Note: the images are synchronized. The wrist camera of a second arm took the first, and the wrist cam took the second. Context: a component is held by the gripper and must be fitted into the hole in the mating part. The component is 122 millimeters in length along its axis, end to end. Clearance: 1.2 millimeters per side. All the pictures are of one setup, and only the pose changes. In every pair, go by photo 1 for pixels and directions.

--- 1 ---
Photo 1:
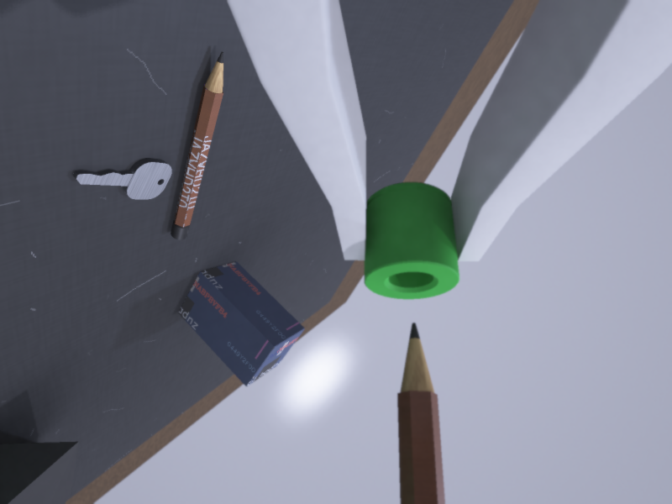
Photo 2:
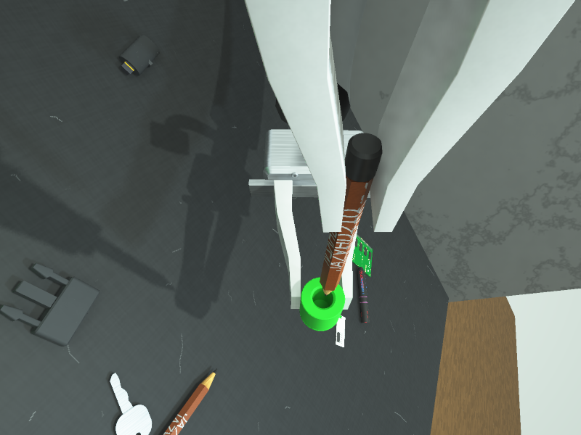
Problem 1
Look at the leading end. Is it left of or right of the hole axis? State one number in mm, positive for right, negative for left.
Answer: 0.2
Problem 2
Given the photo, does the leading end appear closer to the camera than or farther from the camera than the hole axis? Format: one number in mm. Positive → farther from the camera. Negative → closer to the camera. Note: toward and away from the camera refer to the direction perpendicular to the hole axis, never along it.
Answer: 2.5
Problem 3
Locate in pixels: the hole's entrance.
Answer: (411, 282)
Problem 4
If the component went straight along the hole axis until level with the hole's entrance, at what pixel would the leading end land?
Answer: (412, 286)

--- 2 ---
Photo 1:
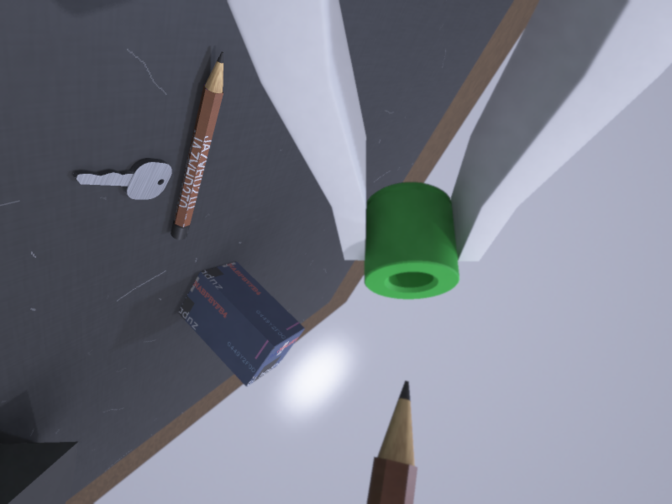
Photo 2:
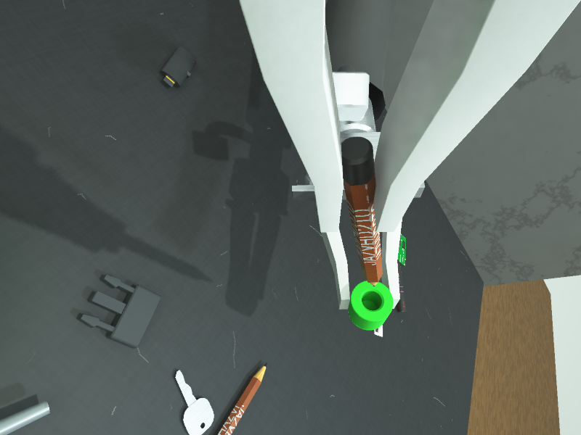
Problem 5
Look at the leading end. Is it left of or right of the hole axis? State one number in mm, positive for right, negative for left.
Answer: -2.2
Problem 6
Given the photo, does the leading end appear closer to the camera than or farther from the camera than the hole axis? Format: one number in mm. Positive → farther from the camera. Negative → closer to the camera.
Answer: -0.4
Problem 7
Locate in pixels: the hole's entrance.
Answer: (411, 282)
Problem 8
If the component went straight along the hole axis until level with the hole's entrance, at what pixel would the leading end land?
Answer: (403, 282)
